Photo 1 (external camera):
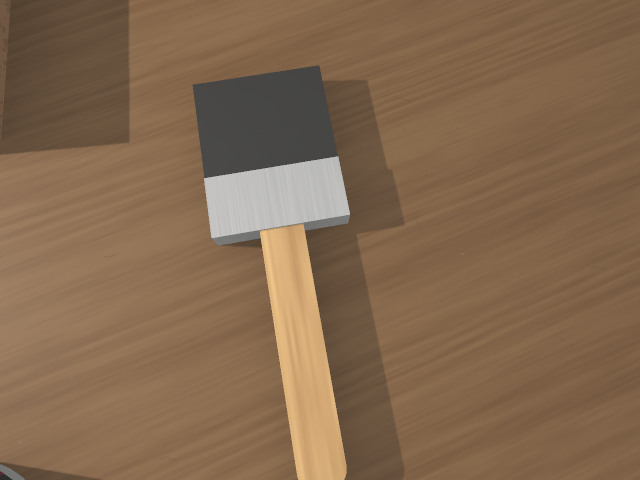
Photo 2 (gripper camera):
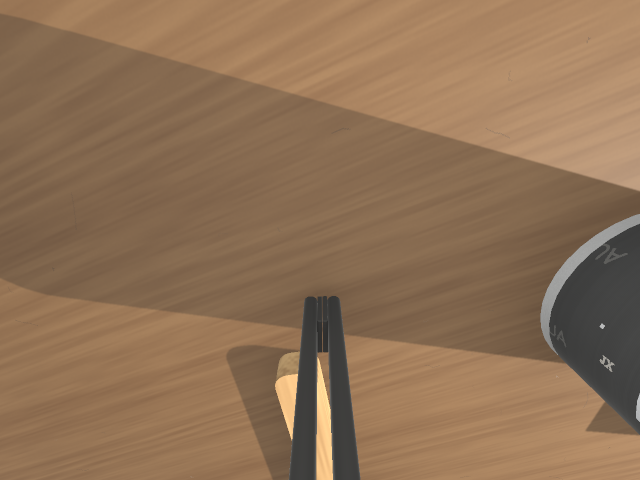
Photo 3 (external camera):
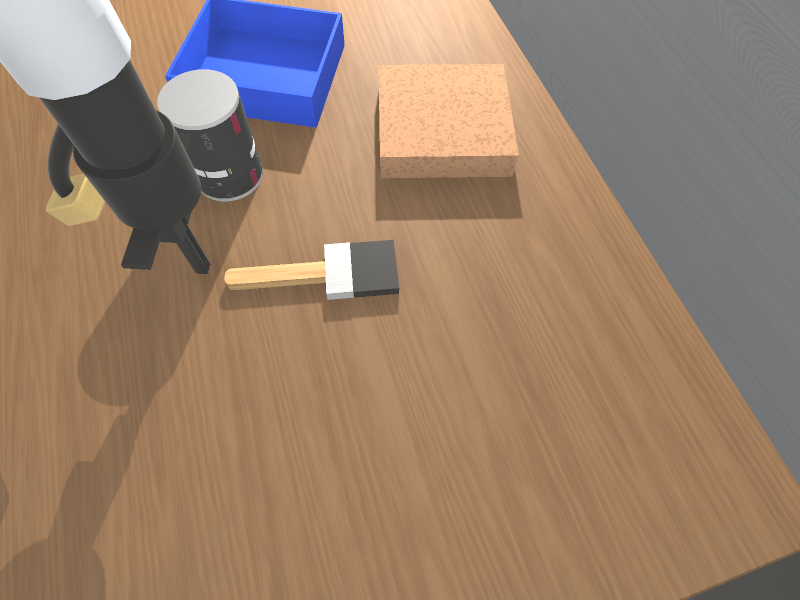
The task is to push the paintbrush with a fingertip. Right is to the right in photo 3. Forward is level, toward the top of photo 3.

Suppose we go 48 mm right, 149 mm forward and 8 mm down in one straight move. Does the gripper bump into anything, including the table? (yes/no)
yes
